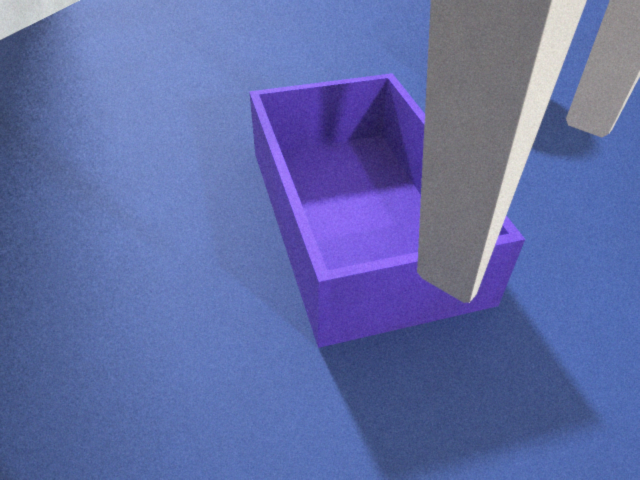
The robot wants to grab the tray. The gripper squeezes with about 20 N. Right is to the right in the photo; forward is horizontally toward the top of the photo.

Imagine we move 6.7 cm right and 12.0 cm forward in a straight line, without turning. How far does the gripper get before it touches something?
All the way
